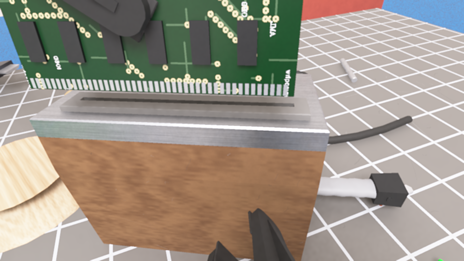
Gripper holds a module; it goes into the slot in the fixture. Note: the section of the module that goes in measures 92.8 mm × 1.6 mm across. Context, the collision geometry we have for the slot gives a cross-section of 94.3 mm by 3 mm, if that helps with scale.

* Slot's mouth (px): (182, 101)
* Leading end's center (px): (154, 92)
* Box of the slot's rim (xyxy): [81, 97, 291, 106]
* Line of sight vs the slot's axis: 64°
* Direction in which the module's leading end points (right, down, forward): [0.02, 0.89, 0.46]
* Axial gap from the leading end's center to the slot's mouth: 13.8 mm
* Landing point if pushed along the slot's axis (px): (161, 126)
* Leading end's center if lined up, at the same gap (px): (177, 70)
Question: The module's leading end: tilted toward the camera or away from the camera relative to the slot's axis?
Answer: Toward
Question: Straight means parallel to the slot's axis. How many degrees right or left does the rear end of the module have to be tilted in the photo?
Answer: 2° left.
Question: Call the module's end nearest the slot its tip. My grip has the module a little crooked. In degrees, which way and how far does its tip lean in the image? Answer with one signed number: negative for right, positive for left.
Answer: 2°
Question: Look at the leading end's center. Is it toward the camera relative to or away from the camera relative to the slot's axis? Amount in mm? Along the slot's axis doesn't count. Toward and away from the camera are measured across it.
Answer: Toward, 17.8 mm
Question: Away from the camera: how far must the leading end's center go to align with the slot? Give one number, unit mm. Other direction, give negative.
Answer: 17.8
